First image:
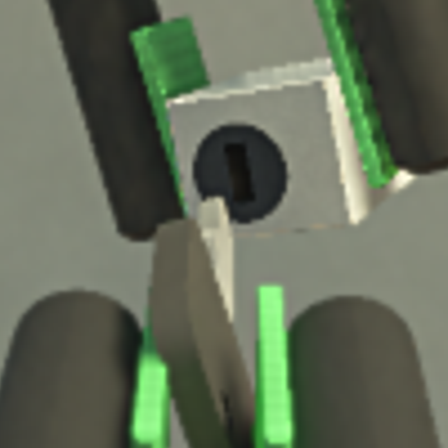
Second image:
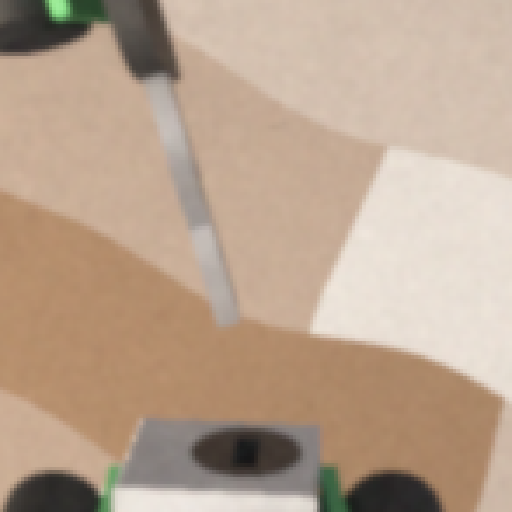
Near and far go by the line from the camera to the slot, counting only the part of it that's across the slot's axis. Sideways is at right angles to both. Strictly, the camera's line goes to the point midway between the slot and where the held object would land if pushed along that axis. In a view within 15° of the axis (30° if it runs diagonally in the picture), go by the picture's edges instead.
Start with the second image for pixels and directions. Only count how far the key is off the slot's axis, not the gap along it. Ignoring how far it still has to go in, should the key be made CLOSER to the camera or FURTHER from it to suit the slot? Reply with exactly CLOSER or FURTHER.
CLOSER
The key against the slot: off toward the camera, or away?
away
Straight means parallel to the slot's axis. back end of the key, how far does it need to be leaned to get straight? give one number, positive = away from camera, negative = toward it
-16°
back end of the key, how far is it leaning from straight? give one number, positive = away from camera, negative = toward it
+16°
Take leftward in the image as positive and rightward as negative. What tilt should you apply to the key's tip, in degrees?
17°
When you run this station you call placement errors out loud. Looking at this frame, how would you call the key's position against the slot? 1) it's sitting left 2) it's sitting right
1
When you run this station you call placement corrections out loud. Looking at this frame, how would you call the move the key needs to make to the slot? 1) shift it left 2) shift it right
2
